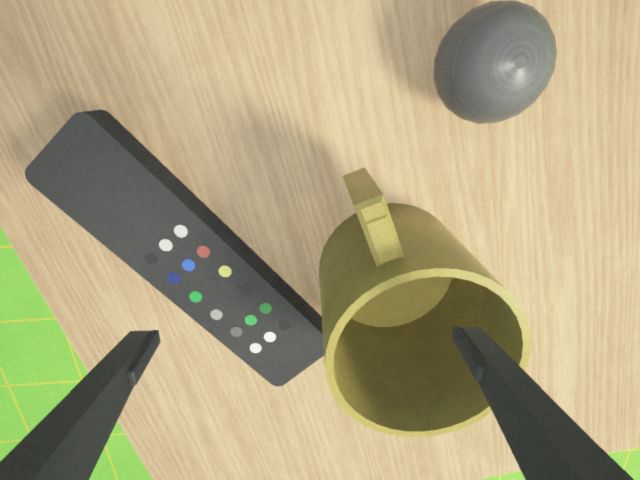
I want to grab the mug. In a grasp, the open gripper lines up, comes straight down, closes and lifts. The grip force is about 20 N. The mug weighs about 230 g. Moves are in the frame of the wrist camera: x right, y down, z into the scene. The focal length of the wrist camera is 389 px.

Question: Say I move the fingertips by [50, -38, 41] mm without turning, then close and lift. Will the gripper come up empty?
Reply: No

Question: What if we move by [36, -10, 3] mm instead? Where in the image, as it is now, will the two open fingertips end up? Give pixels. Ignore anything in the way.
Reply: [264, 304] and [548, 301]

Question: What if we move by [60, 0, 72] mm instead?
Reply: [328, 302] and [518, 300]

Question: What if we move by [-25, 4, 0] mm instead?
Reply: [88, 346] and [382, 342]

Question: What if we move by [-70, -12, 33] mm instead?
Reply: [29, 290] and [268, 288]
